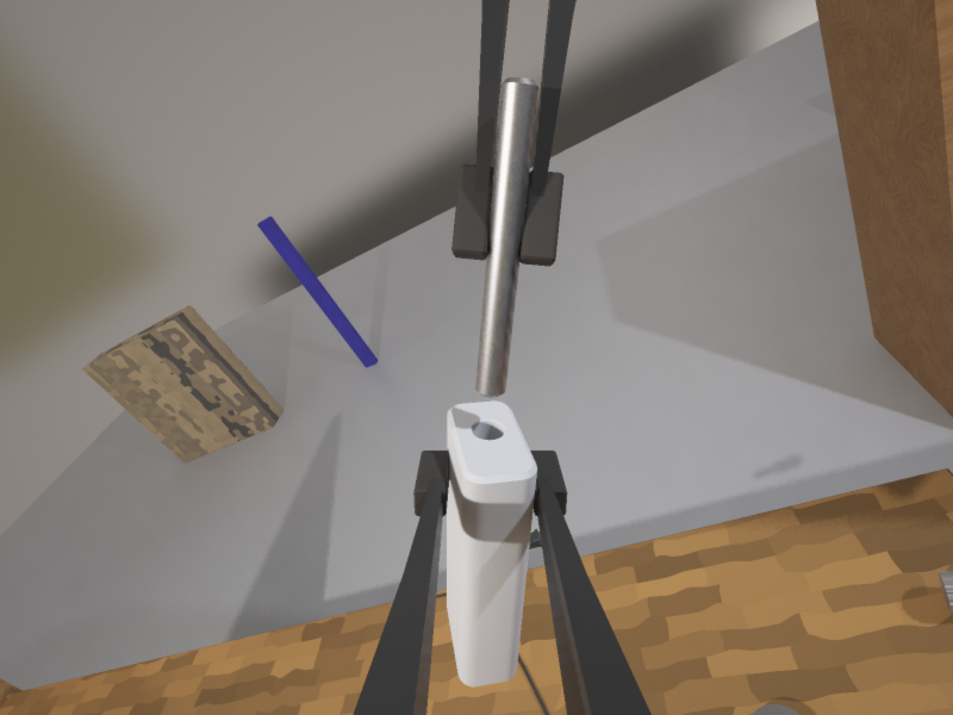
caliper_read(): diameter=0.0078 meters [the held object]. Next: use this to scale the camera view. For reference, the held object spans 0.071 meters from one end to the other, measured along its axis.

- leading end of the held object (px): (490, 393)
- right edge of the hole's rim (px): (504, 430)
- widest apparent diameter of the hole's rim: 33 px
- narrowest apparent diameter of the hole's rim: 19 px
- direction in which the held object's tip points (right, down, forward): [-0.08, 0.93, 0.36]
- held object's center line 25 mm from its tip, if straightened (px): (494, 301)
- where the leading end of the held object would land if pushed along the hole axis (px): (488, 425)
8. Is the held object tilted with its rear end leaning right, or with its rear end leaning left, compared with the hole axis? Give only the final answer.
right
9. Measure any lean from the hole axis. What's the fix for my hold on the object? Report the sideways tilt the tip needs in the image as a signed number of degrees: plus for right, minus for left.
3°
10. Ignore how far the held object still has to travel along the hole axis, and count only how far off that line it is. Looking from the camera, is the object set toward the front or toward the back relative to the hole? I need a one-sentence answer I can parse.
It is set toward the back.
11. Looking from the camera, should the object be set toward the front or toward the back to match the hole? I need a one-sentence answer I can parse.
It should be set toward the front.
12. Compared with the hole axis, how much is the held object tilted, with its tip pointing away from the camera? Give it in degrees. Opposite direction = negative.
-7
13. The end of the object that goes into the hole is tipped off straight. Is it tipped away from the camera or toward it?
toward
